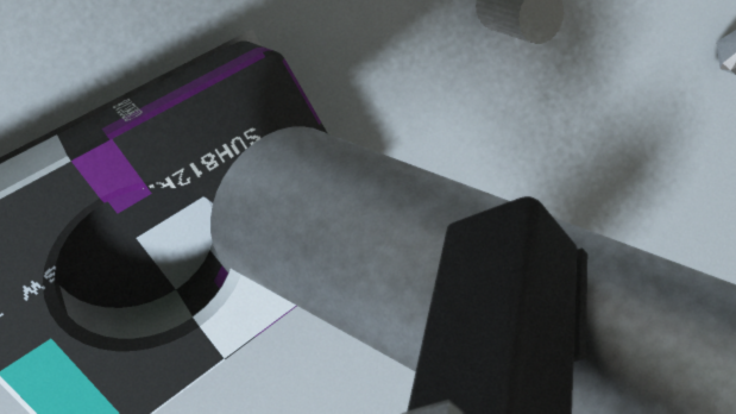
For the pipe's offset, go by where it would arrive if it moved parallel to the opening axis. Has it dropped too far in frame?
No

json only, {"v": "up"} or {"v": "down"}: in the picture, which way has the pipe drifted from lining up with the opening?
{"v": "up"}

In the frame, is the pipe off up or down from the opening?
up

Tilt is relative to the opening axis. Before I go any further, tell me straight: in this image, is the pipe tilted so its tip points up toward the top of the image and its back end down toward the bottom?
Yes

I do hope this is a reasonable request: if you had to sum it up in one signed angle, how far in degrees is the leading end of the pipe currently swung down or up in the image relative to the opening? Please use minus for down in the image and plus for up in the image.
+6.6°

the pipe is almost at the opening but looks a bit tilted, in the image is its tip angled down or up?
its tip is angled up.

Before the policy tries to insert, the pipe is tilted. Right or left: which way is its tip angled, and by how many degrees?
Left, 17.9 degrees

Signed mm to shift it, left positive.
21.6 mm
